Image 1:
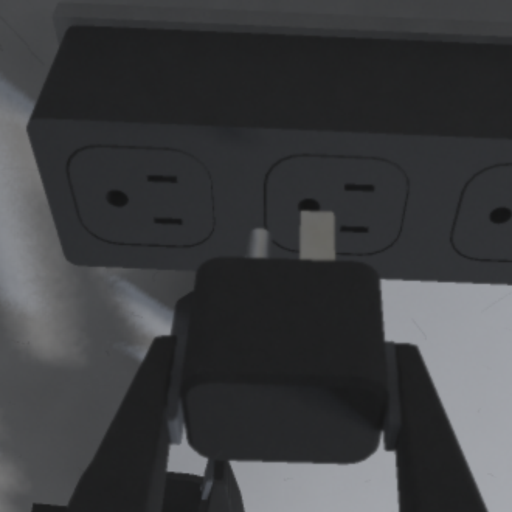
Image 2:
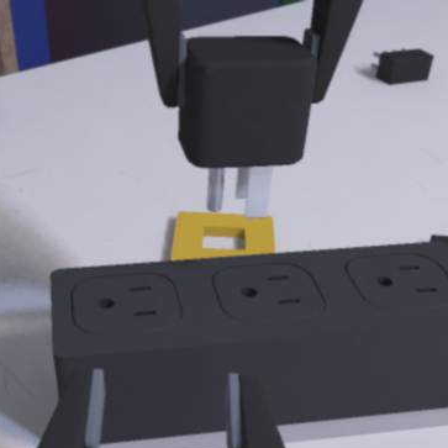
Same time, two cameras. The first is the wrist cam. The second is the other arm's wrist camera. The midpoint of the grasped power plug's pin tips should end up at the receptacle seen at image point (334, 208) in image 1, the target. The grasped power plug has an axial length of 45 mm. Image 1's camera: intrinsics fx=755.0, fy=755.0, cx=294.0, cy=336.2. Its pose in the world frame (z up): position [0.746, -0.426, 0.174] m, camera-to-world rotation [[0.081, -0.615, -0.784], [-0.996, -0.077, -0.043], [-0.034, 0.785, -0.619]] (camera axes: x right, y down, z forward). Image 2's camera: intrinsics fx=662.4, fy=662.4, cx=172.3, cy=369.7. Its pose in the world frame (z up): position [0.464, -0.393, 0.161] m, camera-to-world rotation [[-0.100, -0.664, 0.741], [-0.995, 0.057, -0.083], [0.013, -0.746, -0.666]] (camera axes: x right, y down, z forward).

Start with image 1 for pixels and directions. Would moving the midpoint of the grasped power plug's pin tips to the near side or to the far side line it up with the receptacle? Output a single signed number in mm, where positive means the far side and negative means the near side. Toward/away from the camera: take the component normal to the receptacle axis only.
12.3
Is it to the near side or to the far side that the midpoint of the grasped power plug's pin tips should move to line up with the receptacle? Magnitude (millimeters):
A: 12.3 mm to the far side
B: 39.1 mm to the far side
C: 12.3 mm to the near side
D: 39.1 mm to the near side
A
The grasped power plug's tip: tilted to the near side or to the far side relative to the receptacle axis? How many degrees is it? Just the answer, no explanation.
far side, 1°
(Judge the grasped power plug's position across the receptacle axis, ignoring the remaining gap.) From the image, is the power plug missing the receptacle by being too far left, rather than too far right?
Yes
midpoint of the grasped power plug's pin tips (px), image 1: (289, 236)
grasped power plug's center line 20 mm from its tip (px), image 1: (287, 312)
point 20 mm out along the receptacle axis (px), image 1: (334, 272)
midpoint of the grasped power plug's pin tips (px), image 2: (233, 208)
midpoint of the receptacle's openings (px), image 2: (267, 290)
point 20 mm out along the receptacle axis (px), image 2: (274, 233)
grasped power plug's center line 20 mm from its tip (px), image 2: (239, 142)
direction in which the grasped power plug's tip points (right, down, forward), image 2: [-0.02, 0.76, 0.65]
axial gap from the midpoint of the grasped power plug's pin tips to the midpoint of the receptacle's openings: 22.3 mm
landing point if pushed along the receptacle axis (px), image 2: (228, 271)
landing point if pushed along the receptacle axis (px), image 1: (293, 164)
